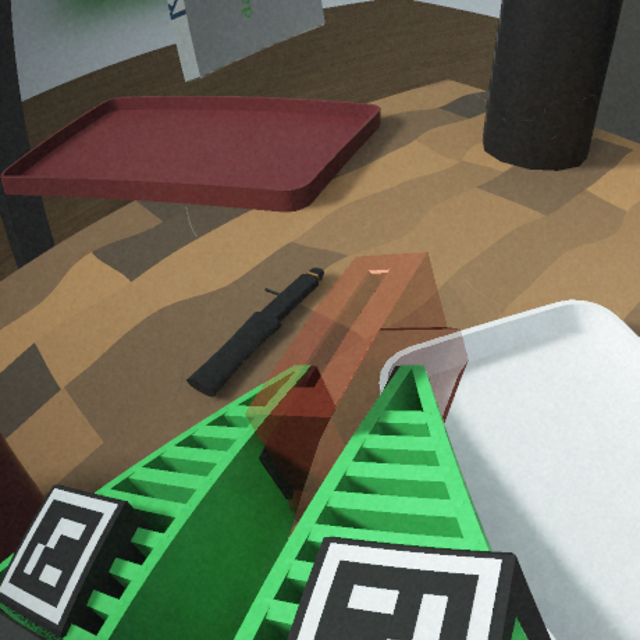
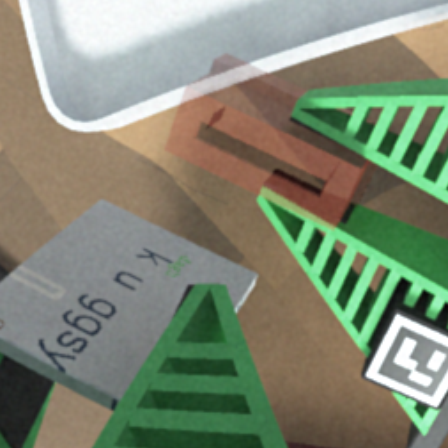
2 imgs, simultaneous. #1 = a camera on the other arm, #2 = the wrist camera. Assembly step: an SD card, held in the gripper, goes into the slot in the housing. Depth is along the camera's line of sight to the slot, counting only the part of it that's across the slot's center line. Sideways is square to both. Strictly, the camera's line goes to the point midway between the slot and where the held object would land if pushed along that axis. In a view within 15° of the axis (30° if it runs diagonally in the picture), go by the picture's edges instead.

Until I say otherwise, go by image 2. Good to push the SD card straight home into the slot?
Yes. It's lined up and straight, so push it straight in.
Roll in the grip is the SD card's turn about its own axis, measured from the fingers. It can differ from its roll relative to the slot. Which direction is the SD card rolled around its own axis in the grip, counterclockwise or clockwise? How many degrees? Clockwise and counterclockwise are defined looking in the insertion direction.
clockwise, 28°
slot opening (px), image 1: [343, 321]
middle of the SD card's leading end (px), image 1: [263, 48]
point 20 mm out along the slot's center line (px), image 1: [297, 181]
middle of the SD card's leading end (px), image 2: [176, 241]
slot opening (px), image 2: [259, 158]
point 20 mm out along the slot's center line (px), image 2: [218, 198]
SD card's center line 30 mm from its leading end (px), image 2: [66, 365]
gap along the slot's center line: 36 mm
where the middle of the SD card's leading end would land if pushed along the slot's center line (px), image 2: [259, 159]
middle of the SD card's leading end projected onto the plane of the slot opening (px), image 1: [343, 322]
